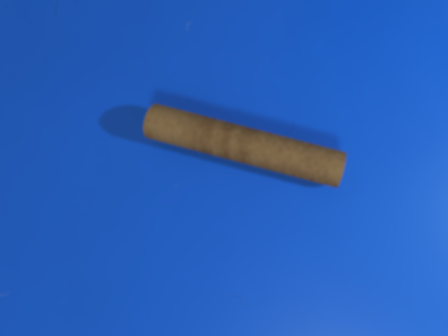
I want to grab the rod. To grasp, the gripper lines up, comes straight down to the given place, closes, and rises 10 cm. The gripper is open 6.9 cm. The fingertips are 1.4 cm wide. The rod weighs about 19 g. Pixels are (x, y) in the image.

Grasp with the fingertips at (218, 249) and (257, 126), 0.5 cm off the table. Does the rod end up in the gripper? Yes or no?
Yes
